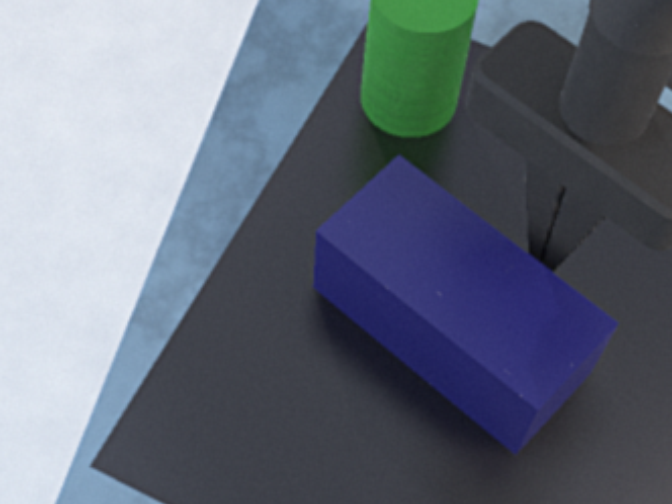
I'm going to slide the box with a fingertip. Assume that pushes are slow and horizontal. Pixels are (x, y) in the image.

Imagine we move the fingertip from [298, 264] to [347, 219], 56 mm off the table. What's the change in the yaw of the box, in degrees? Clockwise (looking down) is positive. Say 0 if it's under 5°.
12
